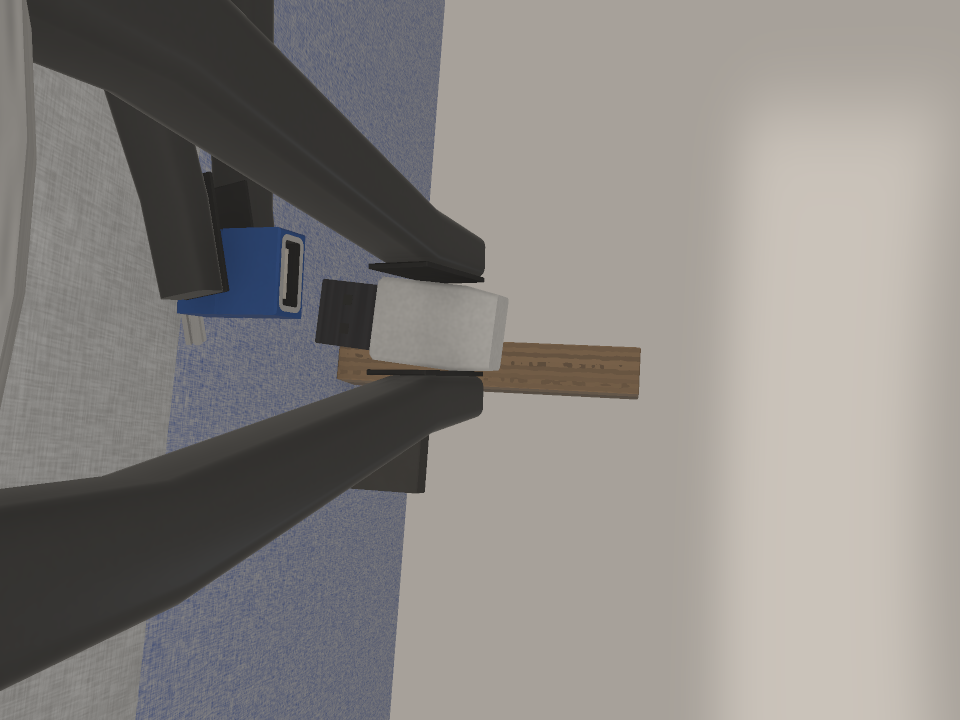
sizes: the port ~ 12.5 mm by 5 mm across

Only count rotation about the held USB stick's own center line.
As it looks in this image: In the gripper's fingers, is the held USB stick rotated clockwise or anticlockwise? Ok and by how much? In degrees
0.4° anticlockwise
